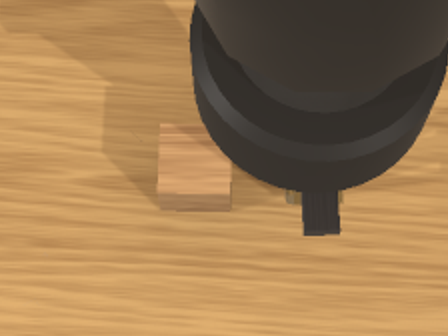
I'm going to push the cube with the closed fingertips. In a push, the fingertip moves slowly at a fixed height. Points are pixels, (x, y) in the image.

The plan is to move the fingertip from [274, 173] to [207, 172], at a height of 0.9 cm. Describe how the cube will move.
It slides along with almost no turn.
